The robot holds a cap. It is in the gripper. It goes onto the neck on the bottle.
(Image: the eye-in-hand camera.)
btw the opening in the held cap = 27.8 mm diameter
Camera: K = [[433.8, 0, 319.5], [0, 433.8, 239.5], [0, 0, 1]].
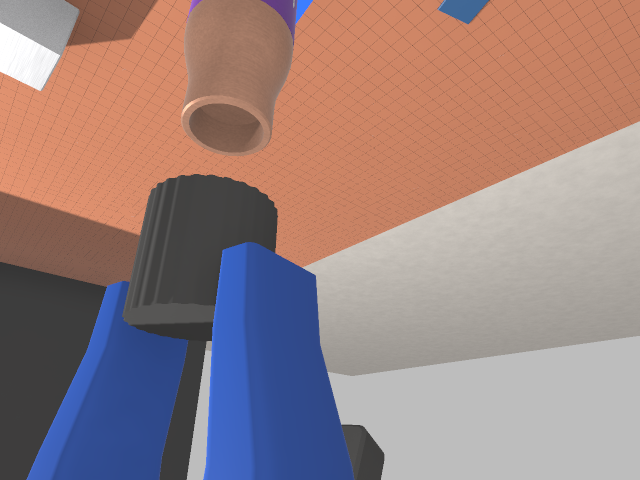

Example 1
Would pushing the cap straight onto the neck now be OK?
Yes. It's lined up and straight, so slide it straight on.
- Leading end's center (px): (215, 210)
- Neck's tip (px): (226, 129)
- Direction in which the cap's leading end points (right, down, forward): [0.01, -0.90, 0.44]
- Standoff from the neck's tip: 27.3 mm
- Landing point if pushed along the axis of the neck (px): (227, 130)
